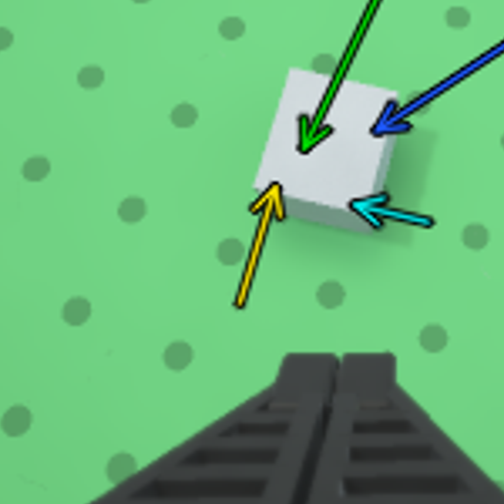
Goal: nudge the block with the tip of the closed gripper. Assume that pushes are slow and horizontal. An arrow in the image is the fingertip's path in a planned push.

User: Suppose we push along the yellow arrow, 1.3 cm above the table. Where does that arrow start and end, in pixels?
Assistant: From (239, 304) to (275, 187)

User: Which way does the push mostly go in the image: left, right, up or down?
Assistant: up

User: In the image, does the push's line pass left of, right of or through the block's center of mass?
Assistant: Left of it

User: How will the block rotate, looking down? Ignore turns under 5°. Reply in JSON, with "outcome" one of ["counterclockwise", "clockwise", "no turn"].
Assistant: {"outcome": "clockwise"}
